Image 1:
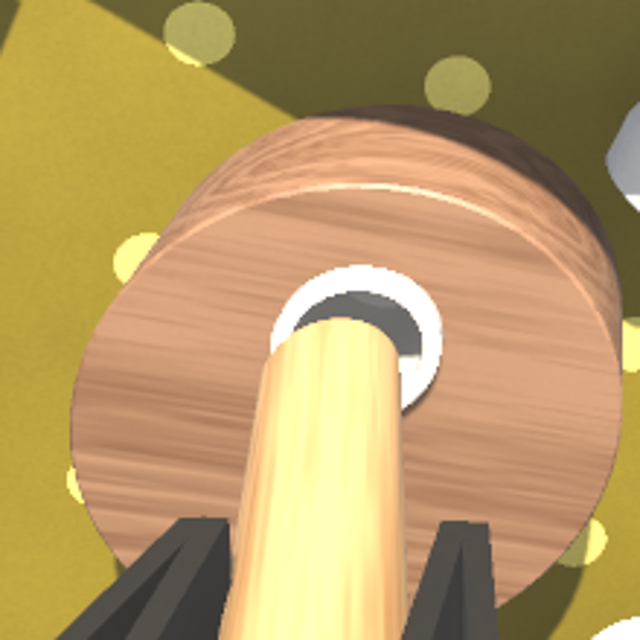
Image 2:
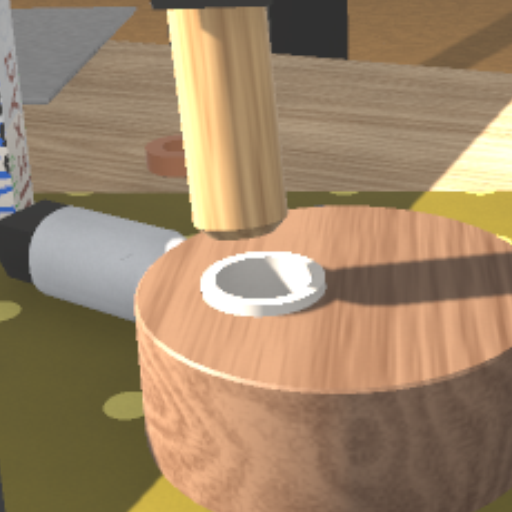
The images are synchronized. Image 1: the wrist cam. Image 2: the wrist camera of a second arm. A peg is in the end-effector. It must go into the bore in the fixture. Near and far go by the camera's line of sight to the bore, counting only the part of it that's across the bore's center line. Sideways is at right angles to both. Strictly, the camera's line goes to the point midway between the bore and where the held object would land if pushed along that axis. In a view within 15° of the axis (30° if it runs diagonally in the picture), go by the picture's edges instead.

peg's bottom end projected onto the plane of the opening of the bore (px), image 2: [245, 281]
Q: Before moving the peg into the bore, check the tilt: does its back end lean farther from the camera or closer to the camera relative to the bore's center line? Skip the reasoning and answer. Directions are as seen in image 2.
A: farther
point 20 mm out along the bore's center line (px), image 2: [257, 154]
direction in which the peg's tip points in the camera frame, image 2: [0.10, 0.98, 0.18]
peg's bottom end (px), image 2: [242, 231]
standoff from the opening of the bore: 8.3 mm
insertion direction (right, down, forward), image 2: [0.03, 0.94, 0.35]
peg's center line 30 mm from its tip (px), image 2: [219, 31]
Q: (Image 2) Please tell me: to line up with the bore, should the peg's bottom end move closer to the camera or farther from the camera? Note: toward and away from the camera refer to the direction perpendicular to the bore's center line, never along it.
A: farther
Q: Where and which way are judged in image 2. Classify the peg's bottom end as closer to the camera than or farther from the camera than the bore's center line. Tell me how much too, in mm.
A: closer, 1.2 mm
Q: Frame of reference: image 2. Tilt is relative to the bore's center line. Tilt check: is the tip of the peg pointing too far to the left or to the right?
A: right
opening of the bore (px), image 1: [356, 349]
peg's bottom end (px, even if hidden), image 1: [331, 370]
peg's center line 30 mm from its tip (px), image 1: [319, 560]
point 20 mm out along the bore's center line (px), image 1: [315, 466]
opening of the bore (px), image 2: [263, 276]
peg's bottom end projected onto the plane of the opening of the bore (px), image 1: [347, 326]
